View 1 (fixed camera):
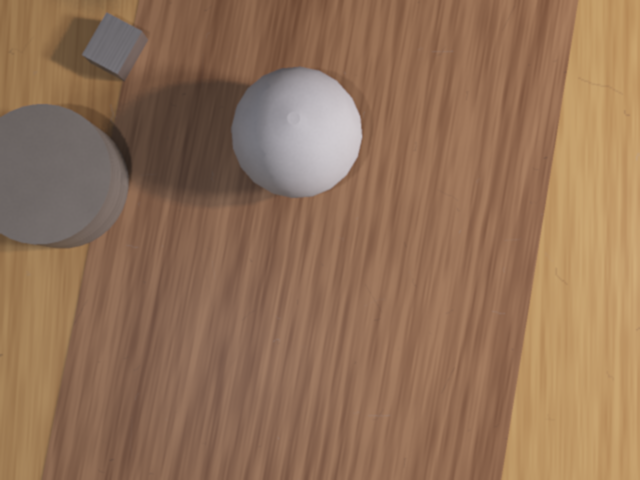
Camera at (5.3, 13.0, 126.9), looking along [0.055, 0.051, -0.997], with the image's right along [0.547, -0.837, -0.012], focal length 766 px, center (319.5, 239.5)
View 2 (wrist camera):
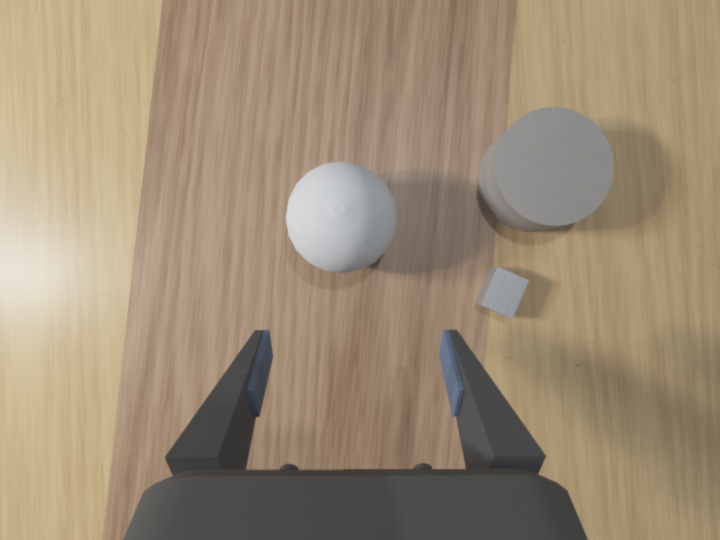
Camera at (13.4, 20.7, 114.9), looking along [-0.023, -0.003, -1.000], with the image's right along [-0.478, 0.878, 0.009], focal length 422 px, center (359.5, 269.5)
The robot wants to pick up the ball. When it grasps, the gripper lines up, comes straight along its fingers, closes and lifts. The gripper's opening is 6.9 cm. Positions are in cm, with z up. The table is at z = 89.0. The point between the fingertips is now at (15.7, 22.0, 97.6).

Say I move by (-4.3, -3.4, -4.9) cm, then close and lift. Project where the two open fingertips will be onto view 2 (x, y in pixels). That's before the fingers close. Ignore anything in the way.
(272, 224) and (403, 225)

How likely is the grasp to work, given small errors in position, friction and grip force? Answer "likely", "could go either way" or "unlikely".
likely
